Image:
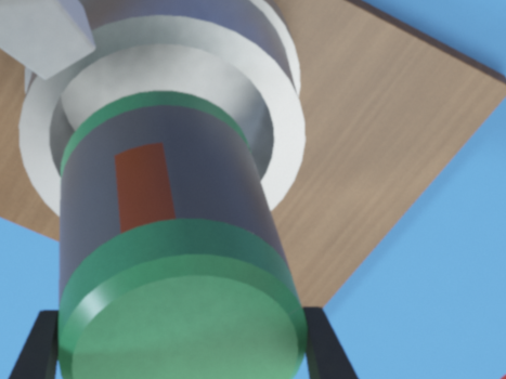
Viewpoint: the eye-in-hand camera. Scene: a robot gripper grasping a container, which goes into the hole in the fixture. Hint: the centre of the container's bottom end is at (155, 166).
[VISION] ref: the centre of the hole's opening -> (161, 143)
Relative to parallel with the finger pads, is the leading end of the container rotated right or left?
Left

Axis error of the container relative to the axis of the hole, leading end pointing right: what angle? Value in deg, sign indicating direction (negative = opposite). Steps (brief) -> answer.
Leading end at (155, 166)
30 mm back along its center line: (172, 273)
If it were straight, that would be at (153, 275)
The difference has a component of 18.5 px right
At about 6.05 px/mm, that's 18.5 / 6.05 = 3.1 mm
Its rear end leans asin(3.1 / 30) = 6° that way, so its leading end points left
=> -6

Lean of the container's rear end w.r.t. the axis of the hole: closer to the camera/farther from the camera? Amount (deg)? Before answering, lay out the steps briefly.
If it were straight, the container would be seen about 36° from end-on
It's seen about 36° from end-on
Its rear end leans 36 - 36 = 0°
=> 0°

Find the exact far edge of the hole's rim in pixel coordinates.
(160, 230)

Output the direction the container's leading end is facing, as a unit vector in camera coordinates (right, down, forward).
[-0.09, -0.45, 0.89]

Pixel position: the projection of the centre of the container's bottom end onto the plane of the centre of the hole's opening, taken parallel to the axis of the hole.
(156, 139)

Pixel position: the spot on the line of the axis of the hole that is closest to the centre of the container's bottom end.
(161, 169)
